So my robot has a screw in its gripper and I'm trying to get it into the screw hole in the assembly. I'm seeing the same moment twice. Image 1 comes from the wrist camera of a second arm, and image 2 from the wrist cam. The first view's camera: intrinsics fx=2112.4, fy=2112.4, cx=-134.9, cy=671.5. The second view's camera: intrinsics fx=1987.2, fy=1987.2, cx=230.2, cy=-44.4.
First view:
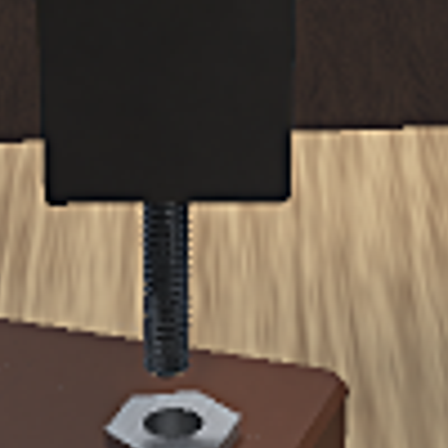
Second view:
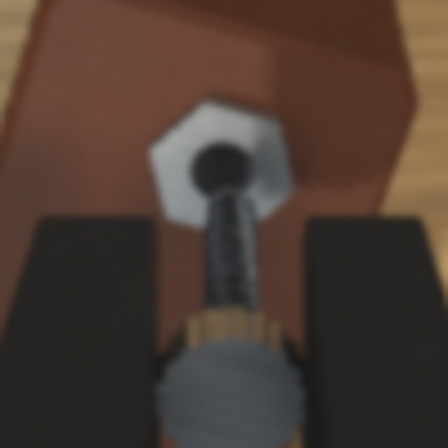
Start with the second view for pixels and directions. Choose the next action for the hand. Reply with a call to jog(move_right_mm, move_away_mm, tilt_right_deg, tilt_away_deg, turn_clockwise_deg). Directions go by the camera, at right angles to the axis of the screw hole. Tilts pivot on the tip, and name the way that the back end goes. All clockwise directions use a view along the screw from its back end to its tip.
jog(-0.7, -0.5, 0, 0, 0)
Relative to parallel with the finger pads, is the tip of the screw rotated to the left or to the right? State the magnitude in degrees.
0°
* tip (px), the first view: (166, 367)
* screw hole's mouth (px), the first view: (172, 423)
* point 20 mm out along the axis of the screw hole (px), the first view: (172, 213)
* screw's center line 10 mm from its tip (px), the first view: (166, 262)
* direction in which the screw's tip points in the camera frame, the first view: [0.09, 0.80, 0.60]
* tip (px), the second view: (230, 210)
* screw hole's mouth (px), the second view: (222, 171)
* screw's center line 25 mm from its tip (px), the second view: (230, 383)
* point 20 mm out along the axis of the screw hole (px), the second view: (221, 294)
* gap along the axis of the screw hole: 5.9 mm
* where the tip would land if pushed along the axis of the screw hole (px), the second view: (230, 177)
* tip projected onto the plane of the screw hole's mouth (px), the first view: (166, 426)
